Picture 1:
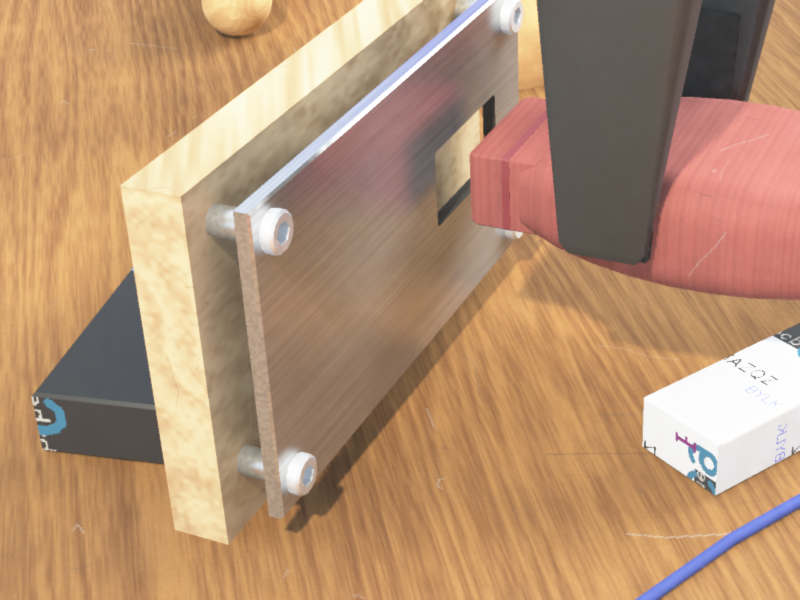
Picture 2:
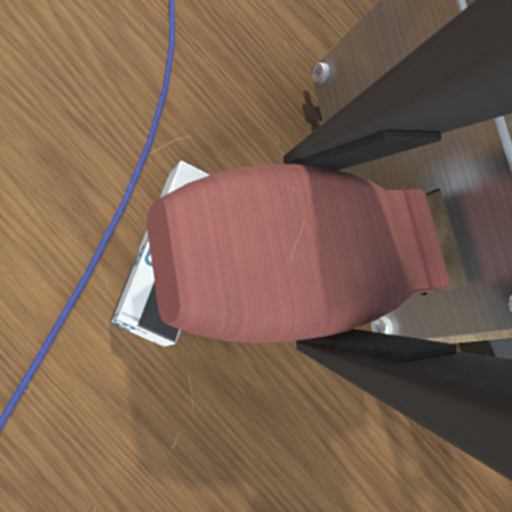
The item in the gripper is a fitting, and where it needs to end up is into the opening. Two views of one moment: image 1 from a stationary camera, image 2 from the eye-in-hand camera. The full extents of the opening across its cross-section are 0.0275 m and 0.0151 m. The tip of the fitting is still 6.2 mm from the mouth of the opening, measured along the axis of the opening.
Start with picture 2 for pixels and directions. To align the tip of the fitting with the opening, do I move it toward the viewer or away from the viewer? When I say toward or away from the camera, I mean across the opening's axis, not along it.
Away
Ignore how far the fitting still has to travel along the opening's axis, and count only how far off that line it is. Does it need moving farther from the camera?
Yes.
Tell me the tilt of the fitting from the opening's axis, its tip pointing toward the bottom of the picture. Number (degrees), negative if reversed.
-0.1
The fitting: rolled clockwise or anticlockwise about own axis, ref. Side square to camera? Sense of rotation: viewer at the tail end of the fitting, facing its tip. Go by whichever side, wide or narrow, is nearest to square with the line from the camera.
Anticlockwise
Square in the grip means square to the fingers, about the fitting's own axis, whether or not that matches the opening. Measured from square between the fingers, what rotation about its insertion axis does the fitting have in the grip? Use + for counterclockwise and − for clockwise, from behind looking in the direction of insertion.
12.6°
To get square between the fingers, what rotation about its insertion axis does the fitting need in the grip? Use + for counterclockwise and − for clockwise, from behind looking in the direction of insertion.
-12.6°
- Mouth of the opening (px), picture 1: (467, 159)
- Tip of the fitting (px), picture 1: (497, 158)
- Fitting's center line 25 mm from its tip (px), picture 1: (627, 178)
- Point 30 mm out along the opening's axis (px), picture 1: (620, 183)
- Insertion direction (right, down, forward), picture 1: [-0.90, -0.18, 0.40]
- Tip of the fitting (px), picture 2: (416, 244)
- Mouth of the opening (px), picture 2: (429, 243)
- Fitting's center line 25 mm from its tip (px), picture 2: (341, 249)
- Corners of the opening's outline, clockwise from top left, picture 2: (396, 206), (439, 187), (468, 286), (420, 296)
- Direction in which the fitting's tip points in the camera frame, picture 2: [0.95, -0.06, 0.31]
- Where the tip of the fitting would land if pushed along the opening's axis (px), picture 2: (433, 242)
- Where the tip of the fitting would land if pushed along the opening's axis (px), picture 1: (467, 153)
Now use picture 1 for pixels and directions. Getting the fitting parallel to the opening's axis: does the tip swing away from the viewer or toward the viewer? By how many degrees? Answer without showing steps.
Away, 0.1°
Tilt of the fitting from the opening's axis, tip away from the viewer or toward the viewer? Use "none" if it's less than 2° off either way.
none
